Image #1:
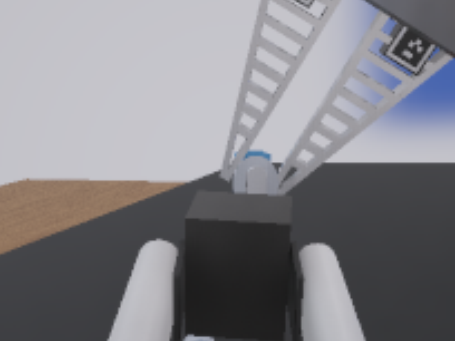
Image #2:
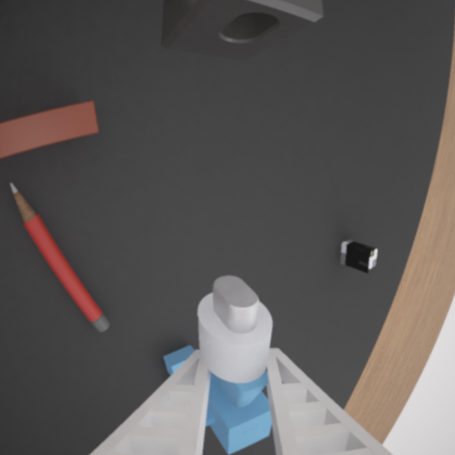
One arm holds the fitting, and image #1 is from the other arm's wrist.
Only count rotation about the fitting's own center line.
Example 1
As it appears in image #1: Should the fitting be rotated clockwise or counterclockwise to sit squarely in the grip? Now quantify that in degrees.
clockwise, 29°

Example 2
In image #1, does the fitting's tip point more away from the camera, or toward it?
toward
